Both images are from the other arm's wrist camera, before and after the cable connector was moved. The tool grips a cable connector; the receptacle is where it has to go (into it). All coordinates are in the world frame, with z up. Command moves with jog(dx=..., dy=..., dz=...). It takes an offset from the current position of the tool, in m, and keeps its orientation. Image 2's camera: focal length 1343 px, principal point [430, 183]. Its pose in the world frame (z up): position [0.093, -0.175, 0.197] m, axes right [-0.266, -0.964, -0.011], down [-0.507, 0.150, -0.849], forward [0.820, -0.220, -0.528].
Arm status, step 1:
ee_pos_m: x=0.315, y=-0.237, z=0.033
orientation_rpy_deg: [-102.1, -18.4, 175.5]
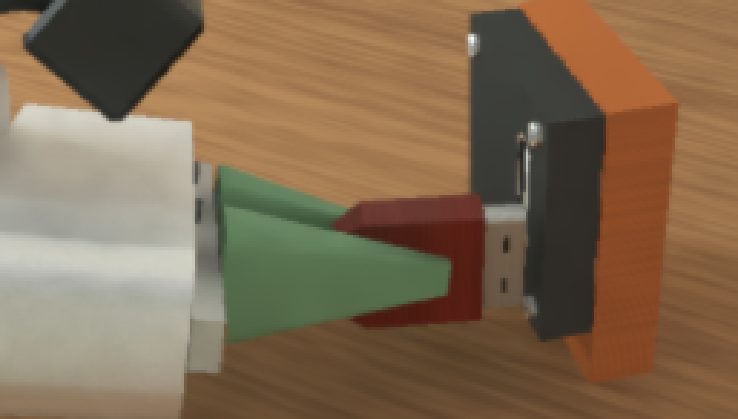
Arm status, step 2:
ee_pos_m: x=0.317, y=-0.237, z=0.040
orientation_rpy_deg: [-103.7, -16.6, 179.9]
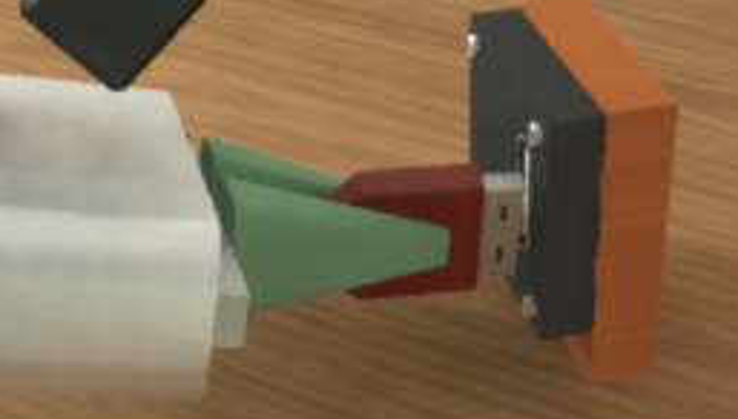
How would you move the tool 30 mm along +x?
jog(dx=0.030, dy=0.000, dz=0.000)
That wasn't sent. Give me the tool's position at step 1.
x=0.315, y=-0.237, z=0.033
